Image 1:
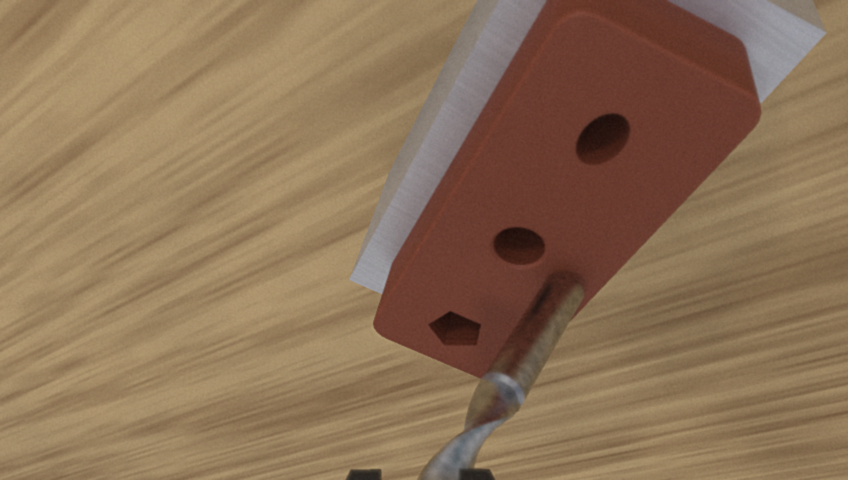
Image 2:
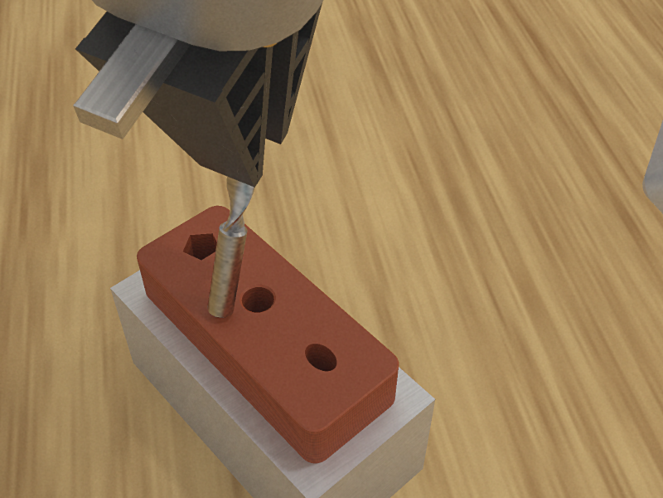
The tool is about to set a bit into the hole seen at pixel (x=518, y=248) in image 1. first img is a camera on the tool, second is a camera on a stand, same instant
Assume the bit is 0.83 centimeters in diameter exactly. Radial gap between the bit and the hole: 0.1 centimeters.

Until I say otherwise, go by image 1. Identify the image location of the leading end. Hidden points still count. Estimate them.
[565, 287]
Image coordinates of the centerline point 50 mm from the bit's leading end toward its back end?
[452, 473]
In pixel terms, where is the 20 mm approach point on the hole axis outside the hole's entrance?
[507, 323]
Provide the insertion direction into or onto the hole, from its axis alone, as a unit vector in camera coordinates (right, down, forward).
[0.19, -0.67, 0.72]
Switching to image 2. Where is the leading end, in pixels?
[220, 311]
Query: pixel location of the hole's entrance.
[257, 298]
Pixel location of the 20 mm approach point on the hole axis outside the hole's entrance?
[253, 257]
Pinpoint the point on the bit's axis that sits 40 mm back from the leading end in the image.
[237, 203]
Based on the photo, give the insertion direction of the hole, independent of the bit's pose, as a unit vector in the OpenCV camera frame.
[0.00, 0.67, 0.75]
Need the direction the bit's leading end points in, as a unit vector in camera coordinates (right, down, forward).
[-0.20, 0.82, 0.54]
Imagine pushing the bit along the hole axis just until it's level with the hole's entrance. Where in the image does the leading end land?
[220, 313]
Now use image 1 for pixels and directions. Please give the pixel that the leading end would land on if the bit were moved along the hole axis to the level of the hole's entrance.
[565, 282]
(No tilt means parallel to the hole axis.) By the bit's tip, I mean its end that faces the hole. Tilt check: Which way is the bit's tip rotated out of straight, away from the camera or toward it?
The tip is rotated 5° away from the camera.
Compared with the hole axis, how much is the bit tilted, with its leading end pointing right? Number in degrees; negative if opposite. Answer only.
18
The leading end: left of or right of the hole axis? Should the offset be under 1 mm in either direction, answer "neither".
right
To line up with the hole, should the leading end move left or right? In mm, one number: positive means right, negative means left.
-10.1
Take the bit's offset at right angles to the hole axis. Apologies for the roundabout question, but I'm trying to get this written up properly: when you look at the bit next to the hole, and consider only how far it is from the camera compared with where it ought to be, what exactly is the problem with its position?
It's too far from the camera
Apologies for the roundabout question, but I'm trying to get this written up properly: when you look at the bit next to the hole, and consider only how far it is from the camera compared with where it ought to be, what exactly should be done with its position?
Move it closer to the camera
